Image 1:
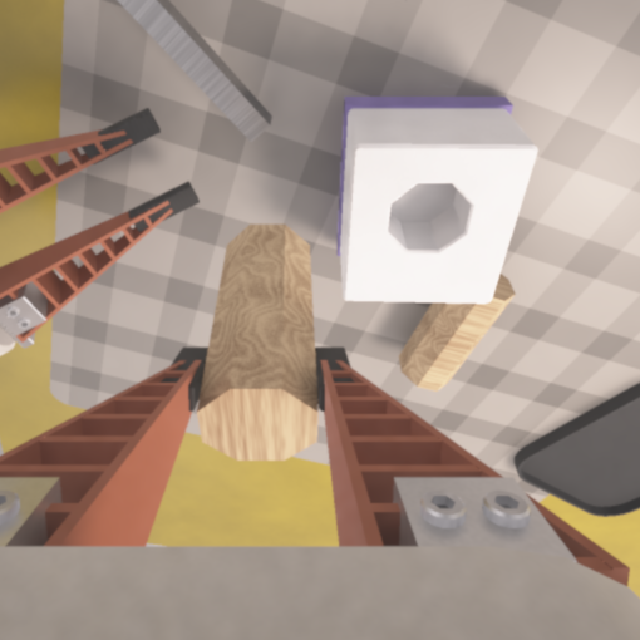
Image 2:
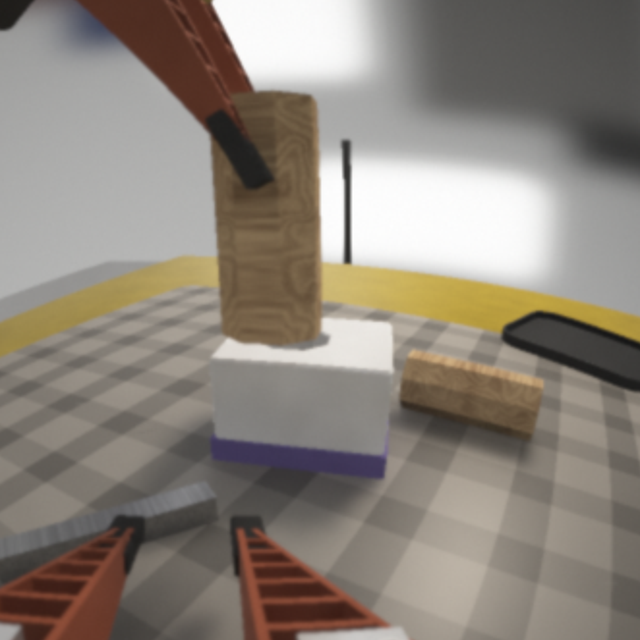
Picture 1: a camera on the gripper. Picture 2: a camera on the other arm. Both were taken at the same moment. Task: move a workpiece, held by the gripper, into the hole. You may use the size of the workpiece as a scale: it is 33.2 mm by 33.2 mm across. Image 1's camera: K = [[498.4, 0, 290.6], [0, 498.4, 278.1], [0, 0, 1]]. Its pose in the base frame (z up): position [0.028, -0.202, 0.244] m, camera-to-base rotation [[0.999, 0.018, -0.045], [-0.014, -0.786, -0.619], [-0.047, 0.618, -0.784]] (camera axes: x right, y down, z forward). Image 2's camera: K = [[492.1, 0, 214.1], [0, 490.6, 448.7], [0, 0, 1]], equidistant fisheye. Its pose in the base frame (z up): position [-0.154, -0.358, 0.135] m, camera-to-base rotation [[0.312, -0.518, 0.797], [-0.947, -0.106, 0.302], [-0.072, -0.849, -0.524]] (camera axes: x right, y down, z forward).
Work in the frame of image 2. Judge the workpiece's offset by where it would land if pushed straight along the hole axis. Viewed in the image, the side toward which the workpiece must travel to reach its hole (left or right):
Right

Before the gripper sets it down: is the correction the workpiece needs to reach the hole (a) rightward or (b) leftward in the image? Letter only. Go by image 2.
a

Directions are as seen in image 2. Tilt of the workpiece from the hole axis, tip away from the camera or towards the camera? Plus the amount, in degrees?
3 degrees towards

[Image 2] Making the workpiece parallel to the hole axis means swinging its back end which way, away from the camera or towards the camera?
towards

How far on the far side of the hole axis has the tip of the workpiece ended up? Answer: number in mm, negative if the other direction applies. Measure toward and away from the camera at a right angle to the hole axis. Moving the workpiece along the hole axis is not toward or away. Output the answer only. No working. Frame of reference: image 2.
-67.9

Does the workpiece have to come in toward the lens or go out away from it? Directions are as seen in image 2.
out

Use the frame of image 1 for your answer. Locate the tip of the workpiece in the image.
(268, 258)

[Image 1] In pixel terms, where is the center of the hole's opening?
(428, 219)

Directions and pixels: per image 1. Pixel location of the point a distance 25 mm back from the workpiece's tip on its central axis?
(266, 298)

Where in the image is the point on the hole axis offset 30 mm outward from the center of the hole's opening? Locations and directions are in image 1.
(441, 259)

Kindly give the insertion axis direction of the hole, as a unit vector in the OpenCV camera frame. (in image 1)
[0.05, -0.62, 0.78]

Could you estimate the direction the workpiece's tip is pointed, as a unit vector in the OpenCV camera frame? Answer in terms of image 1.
[0.00, -0.62, 0.79]

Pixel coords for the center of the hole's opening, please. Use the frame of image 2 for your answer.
(294, 337)

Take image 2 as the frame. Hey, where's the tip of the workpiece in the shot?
(272, 331)

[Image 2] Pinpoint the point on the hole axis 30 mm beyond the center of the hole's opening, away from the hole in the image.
(293, 279)

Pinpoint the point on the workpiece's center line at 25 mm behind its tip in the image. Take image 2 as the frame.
(270, 261)

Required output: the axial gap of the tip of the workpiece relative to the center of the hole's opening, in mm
25.7

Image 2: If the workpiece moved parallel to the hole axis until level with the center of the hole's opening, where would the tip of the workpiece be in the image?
(274, 395)

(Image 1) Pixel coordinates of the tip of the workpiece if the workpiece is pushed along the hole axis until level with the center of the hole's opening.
(273, 225)
